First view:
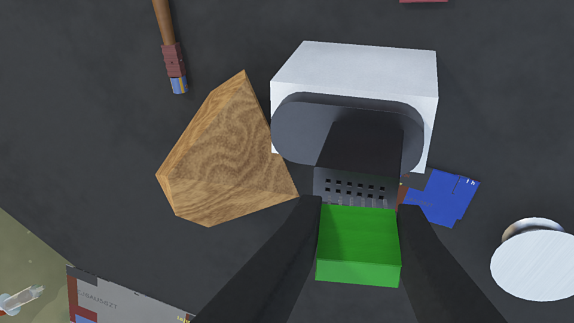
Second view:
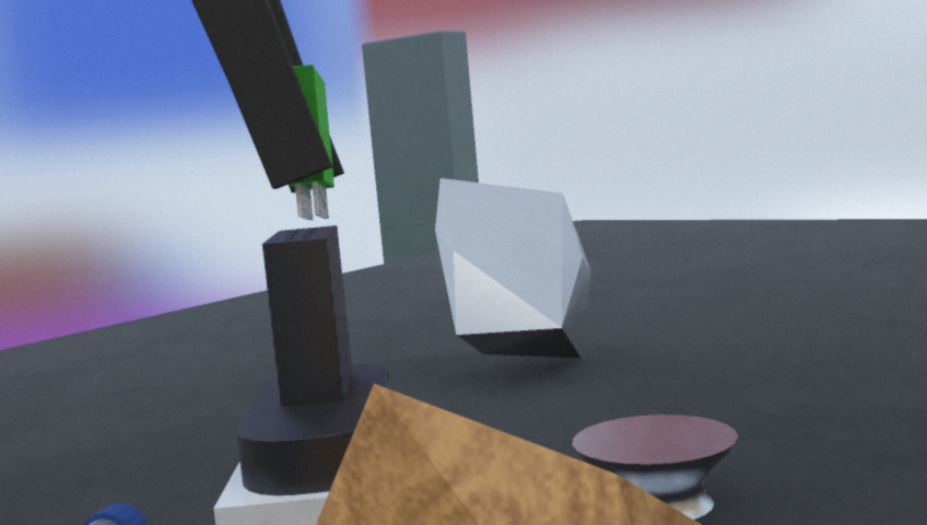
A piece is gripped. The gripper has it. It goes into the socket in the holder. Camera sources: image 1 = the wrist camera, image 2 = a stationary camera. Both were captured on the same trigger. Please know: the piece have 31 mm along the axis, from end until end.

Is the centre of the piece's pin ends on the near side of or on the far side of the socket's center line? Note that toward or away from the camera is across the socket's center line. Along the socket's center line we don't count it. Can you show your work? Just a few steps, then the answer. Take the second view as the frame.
The second view: tip at (314, 217), socket at (301, 234)
The first view: tip at (356, 202), socket at (354, 189)
Let g be the gap along the axis, d the offset away from the second view's camera, and s the offset to the right in the second view
s ≈ 3.0 mm
In the second view it looks 3.2 mm out along the axis: 1.0 g + 0.09 d = 3.2
In the first view it looks 1.7 mm across the axis (right is positive): 0.97 d + 0.23 s = 1.7
Solving: g = 3.1 mm, d = 1.0 mm
=> far side

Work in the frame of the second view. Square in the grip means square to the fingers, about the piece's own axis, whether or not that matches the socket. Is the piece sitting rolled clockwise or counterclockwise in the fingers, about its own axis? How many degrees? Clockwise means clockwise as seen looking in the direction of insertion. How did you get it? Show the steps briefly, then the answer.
Across its tip, its midline runs from (303, 218) to (324, 216)
Square in the fingers, that would run from (303, 218) to (324, 216)
So it's rolled about 0°
=> 0°

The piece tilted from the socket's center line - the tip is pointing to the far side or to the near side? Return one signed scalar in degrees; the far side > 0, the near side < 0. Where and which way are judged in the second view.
-8

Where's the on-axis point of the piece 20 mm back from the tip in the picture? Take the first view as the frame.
(357, 245)

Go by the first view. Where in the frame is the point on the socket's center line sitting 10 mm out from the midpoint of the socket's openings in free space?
(350, 207)

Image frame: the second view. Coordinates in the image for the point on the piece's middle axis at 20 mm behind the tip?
(305, 125)

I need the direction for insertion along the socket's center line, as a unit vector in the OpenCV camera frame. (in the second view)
[0.09, 0.99, 0.13]

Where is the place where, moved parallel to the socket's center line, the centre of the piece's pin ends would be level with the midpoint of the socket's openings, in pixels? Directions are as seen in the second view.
(315, 232)

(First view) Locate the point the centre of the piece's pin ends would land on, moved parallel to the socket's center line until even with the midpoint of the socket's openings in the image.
(357, 197)

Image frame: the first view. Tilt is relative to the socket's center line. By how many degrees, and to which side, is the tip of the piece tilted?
8° to the left

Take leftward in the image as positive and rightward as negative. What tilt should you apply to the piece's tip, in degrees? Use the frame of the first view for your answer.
-8°

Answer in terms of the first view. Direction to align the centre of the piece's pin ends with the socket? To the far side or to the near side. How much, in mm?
2.7 mm to the near side
